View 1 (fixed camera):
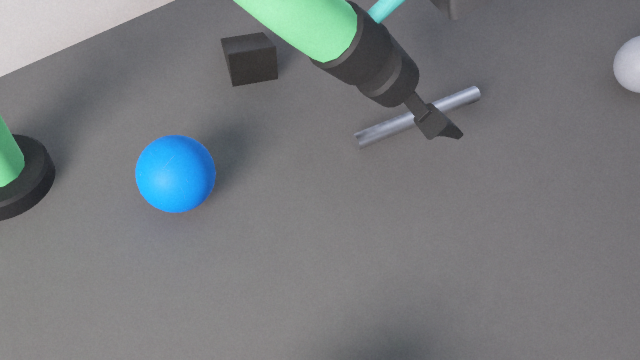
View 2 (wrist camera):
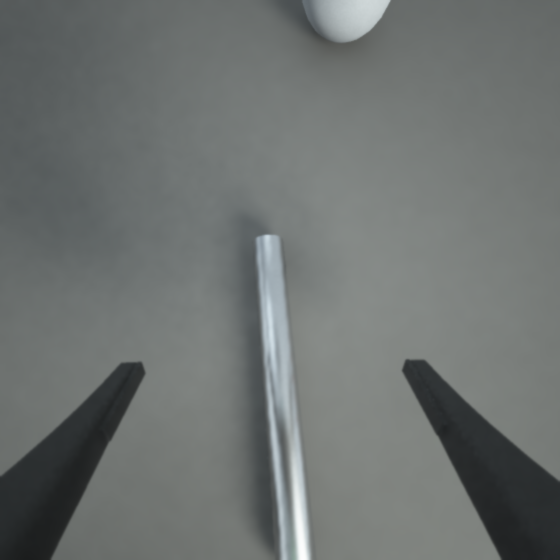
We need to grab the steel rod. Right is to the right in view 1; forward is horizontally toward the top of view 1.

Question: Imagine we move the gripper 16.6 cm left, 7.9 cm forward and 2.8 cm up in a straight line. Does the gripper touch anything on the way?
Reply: No
